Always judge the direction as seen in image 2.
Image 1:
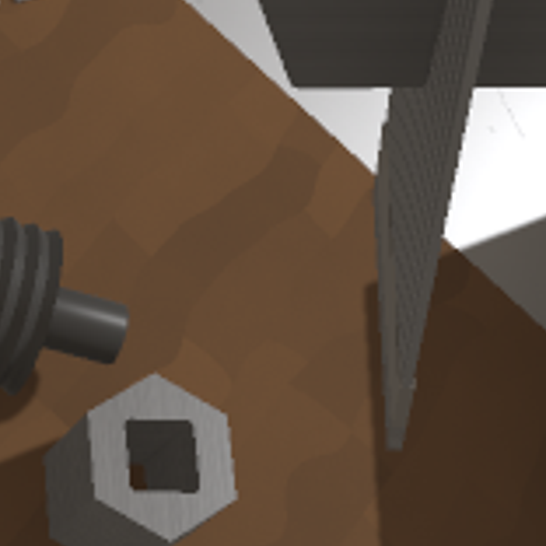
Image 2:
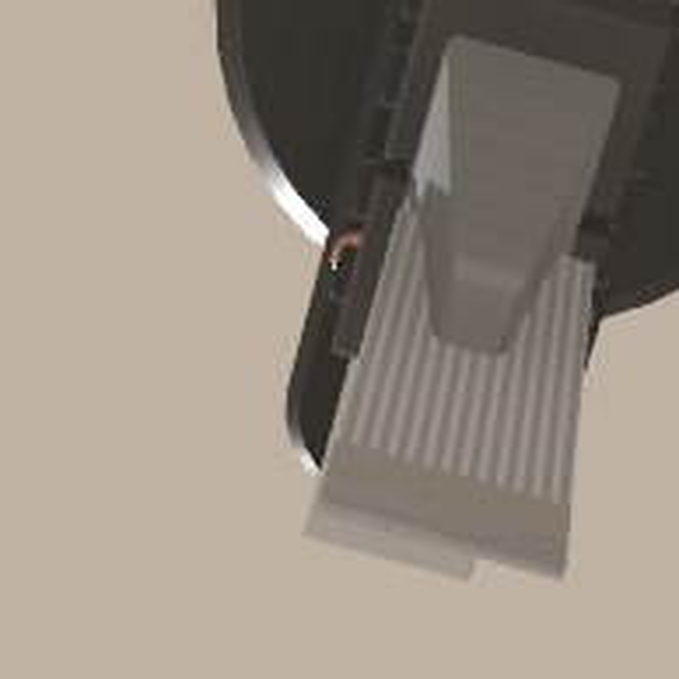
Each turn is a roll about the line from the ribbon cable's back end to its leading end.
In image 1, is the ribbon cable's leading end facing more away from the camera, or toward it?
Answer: away
